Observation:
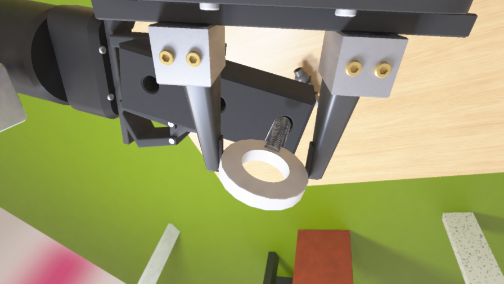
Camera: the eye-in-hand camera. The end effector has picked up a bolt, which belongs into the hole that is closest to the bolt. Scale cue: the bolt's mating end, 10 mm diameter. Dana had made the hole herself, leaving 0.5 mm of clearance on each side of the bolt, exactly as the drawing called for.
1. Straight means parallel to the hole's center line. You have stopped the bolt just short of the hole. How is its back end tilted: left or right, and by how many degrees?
Left, 6°
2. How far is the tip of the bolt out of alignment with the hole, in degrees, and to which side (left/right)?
6 degrees, right
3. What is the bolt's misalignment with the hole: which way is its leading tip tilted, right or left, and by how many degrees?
Right, 6 degrees
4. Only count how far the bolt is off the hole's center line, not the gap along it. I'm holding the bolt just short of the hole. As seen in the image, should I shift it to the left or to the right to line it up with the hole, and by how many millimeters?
To the right, 1.2 mm
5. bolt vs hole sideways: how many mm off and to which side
1.2 mm, left
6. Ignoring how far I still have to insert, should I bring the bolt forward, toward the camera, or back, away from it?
I should bring it back.
